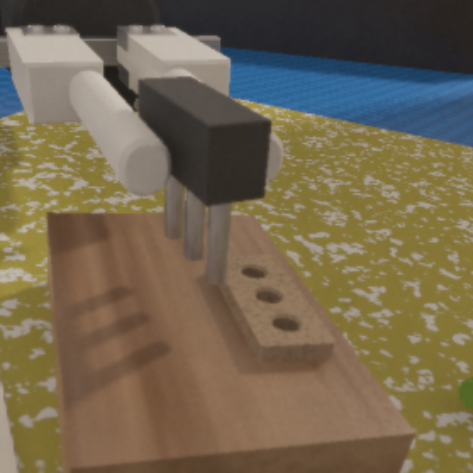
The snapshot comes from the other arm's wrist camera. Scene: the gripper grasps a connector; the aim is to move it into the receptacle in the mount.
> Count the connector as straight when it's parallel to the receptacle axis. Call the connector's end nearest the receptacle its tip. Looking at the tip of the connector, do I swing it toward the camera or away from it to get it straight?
Toward
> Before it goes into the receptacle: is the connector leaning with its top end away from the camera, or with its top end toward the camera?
toward
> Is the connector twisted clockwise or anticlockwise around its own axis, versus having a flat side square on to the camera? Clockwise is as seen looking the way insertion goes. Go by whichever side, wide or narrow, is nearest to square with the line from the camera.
Anticlockwise
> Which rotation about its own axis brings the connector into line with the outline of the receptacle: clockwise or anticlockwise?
Clockwise
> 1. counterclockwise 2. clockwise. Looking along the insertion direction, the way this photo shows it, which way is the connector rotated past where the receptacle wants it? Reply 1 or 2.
1
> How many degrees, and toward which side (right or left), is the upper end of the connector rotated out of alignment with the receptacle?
4.2° to the left
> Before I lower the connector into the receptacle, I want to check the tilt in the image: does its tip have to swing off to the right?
No
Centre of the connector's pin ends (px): (194,256)
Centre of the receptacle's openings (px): (268,295)
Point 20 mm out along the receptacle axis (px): (283,217)
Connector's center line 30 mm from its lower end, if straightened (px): (208,129)
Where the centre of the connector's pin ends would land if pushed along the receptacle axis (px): (191,279)
